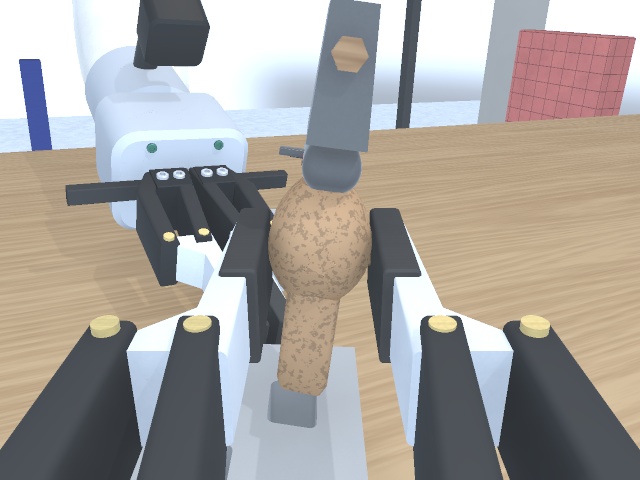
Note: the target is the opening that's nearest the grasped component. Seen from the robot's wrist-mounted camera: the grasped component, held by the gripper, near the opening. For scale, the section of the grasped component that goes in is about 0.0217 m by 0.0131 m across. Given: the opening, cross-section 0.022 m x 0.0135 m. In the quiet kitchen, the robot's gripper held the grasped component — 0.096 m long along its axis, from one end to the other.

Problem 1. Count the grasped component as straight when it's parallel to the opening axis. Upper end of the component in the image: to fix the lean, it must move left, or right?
left
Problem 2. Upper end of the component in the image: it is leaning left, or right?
right
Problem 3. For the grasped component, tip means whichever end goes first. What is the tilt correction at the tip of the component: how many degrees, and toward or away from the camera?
3° away from the camera
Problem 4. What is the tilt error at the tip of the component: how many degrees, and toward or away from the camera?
3° toward the camera
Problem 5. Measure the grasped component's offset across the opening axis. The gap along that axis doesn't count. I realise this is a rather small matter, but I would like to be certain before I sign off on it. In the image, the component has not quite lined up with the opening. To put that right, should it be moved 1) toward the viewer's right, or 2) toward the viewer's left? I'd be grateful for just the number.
2
